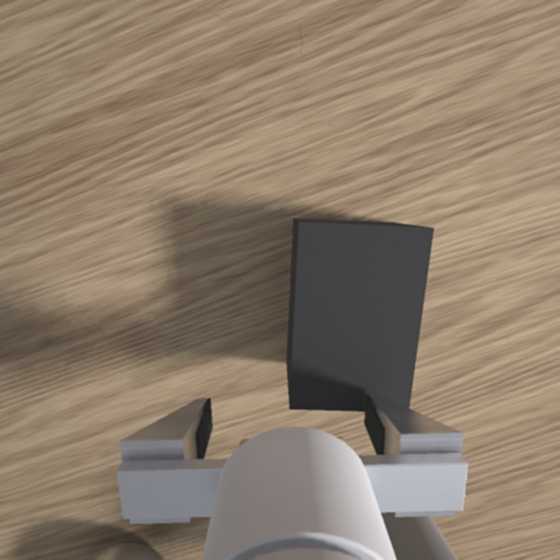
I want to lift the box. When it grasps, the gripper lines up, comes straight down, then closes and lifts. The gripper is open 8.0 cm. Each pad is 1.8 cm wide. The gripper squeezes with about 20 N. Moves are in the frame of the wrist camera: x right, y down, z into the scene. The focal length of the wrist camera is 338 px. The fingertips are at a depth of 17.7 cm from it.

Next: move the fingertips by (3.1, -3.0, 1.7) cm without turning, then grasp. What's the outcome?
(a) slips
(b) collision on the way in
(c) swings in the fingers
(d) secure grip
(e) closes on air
d

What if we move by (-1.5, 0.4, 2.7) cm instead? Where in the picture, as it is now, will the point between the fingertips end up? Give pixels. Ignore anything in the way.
(263, 401)

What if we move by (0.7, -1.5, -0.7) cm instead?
(301, 386)

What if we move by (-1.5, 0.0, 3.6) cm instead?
(263, 389)

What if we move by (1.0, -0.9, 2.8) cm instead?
(303, 379)

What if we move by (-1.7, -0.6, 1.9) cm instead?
(259, 387)

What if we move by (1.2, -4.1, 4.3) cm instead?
(304, 321)
